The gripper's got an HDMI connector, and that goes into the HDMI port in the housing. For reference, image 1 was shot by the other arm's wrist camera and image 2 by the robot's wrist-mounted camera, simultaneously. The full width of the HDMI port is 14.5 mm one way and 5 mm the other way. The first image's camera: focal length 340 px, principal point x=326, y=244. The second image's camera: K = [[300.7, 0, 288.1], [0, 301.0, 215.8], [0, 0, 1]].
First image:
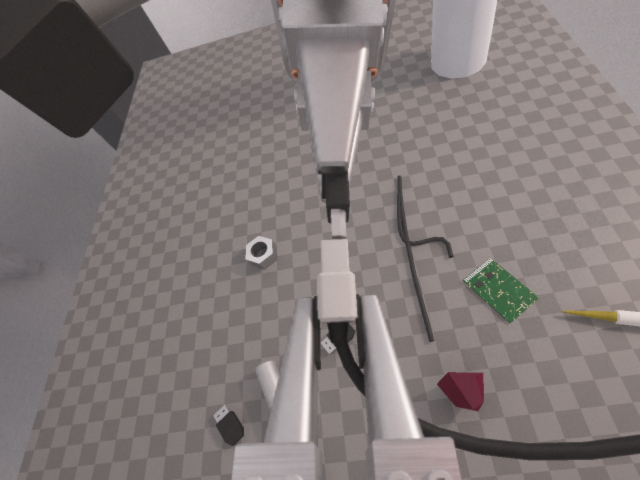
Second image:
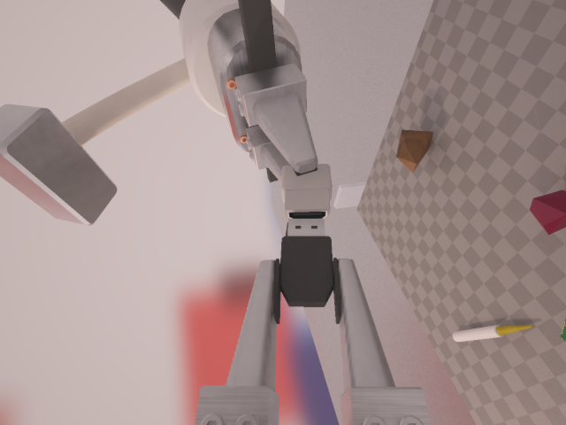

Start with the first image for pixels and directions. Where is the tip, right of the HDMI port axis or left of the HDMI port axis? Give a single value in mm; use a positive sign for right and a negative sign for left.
1.7
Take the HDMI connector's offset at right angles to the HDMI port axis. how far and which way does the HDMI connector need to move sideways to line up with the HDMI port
1.7 mm left
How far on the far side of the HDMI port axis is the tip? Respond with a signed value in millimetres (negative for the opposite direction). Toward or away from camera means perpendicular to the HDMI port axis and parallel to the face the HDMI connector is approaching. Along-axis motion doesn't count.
-0.5
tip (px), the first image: x=339, y=241
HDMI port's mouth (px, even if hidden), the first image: x=334, y=247
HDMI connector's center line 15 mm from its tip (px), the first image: x=337, y=198
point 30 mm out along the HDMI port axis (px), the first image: x=330, y=164
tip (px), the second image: x=306, y=221
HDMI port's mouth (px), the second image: x=307, y=215
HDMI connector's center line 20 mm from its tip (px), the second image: x=306, y=267
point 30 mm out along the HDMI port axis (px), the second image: x=309, y=287
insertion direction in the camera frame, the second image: [0.01, -0.80, 0.60]
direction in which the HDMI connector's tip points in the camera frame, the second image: [0.03, -0.81, 0.59]
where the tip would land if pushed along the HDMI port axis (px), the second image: x=306, y=218
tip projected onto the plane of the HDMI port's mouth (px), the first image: x=339, y=246
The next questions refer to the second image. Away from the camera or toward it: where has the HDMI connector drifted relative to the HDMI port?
Away from it
